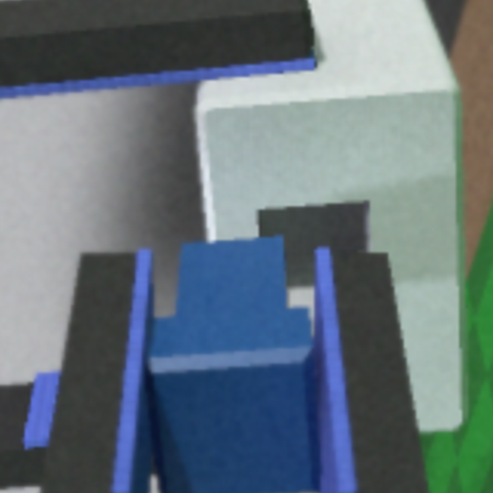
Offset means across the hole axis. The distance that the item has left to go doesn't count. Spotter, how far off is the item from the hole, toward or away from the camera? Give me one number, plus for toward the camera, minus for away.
-1 mm
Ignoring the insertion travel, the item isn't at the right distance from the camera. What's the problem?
It's too far from the camera.
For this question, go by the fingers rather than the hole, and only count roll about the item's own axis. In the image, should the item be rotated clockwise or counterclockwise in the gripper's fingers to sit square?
clockwise
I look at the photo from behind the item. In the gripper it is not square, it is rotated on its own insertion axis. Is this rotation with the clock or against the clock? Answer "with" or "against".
against
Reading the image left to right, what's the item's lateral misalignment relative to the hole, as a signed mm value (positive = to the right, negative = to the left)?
-9 mm
